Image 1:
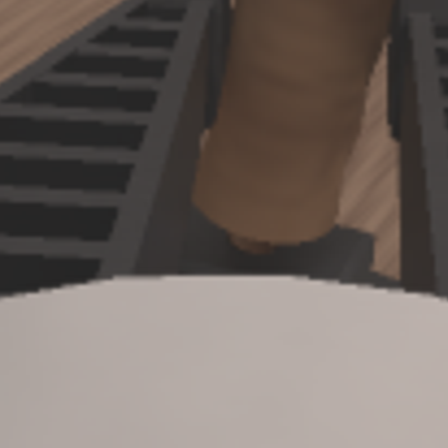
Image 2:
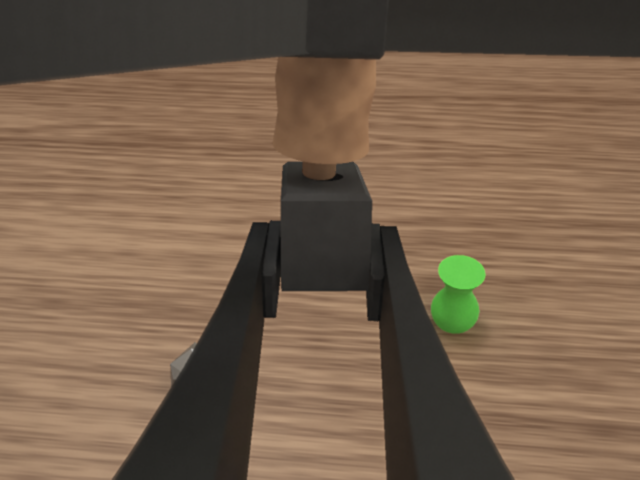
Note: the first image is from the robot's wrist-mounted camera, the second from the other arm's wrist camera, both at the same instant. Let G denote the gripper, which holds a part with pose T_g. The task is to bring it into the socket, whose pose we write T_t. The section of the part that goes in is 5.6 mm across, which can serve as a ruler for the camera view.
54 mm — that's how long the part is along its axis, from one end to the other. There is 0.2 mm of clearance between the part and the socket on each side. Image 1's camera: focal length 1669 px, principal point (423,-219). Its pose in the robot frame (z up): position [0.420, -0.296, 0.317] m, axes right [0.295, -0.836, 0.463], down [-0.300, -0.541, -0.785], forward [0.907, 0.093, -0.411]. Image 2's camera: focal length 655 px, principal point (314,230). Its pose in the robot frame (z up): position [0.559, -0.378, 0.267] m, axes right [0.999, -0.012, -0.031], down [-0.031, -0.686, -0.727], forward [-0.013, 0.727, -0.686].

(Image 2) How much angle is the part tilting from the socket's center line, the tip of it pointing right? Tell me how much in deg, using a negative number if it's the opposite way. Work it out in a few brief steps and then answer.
Tip at (318,173)
10 mm back along its center line: (322,116)
If it were straight, that would be at (319,113)
The difference has a component of 3.7 px right
At about 6.16 px/mm, that's 3.7 / 6.16 = 0.6 mm
Its rear end leans asin(0.6 / 10) = 3° that way, so its tip points left
Answer: -3
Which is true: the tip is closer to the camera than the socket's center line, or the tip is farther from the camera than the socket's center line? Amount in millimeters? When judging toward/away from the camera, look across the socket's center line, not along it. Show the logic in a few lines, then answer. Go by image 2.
Image 2: tip at (318,173), socket at (325,176)
Image 1: tip at (253,238), socket at (254,236)
Let g be the gap along the axis, d the offset away from image 2's camera, and s the offset to the right in image 2
s ≈ -1.2 mm
In image 2 it looks 0.5 mm out along the axis: 0.97 g + 0.24 d = 0.5
In image 1 it looks -0.1 mm across the axis (right is positive): -0.93 d + 0.36 s = -0.1
Solving: g = 0.6 mm, d = -0.4 mm
Answer: 0.4 mm closer
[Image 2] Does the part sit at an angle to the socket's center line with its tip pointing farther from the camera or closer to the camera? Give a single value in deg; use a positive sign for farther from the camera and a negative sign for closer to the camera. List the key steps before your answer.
Tip at (318,173)
10 mm back along its center line: (322,116)
If it were straight, that would be at (319,113)
The difference has a component of 1.5 px closer to the camera
At about 0.97 px/mm, that's 1.5 / 0.97 = 1.5 mm
Its rear end leans asin(1.5 / 10) = 9° that way, so its tip points farther from the camera
Answer: 9
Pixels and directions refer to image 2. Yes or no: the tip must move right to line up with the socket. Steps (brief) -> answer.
Tip at (318,173), socket at (325,176)
Gap along the axis ≈ 0.6 mm
Pushed straight in, it lands at (318,177)
Its miss has a component of 6.9 px left
Scale that way ≈ 5.92 px/mm
Offset = 6.9 / 5.92 = 1.2 mm
Answer: yes
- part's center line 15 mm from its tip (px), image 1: (285,115)
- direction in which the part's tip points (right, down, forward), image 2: [-0.07, 0.88, 0.46]
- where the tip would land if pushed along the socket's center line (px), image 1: (253,243)
